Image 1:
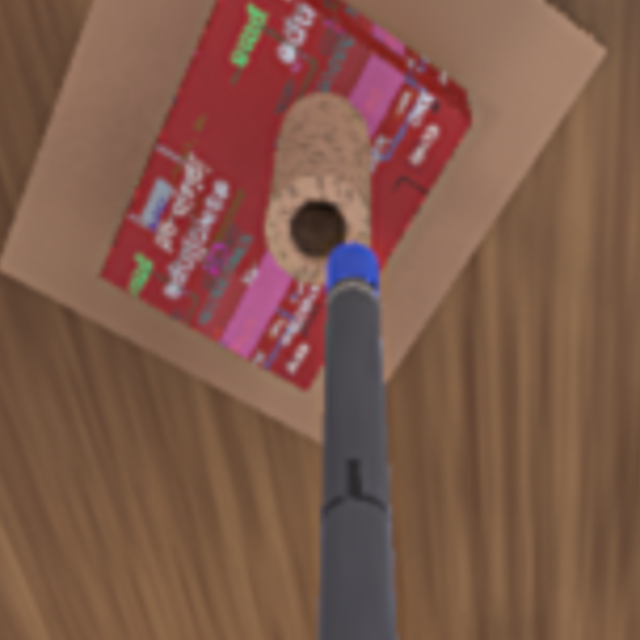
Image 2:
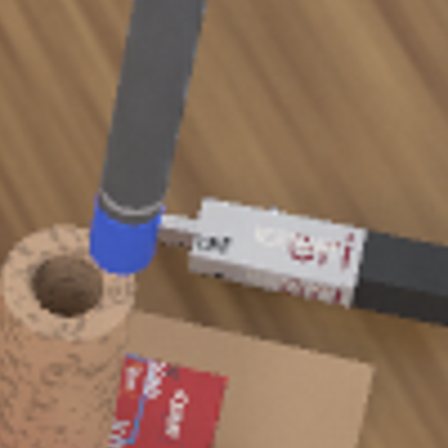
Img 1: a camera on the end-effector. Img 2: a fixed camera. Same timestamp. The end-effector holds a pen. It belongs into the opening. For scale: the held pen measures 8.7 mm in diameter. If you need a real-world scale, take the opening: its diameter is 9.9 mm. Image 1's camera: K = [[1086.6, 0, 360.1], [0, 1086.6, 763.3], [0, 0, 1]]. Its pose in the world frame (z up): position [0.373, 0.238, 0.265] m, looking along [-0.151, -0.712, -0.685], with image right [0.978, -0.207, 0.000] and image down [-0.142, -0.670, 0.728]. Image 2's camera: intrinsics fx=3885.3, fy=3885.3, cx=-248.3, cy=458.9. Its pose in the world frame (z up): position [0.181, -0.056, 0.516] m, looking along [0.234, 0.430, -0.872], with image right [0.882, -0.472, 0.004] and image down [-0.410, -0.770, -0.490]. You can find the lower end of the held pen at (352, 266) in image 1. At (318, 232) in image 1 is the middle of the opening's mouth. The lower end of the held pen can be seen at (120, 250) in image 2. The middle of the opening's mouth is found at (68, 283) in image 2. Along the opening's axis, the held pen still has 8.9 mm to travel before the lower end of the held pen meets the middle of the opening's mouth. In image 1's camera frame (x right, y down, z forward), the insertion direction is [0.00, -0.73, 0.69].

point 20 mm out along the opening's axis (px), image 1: (315, 281)
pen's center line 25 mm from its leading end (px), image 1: (353, 338)
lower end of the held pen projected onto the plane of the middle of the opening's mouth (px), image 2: (114, 286)
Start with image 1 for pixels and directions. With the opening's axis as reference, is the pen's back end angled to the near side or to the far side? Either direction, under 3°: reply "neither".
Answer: neither
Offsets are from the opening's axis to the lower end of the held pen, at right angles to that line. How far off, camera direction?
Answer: 1.9 mm too far from the camera.
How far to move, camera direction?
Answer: 1.9 mm toward the camera.
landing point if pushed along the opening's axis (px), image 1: (352, 245)
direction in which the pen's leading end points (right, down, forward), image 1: [-0.01, -0.74, 0.67]
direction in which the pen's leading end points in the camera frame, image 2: [-0.02, 0.47, 0.88]
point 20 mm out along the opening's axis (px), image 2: (79, 201)
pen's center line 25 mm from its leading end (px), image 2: (140, 148)
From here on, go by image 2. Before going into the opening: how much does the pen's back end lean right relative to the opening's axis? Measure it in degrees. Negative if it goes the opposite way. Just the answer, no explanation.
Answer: 1
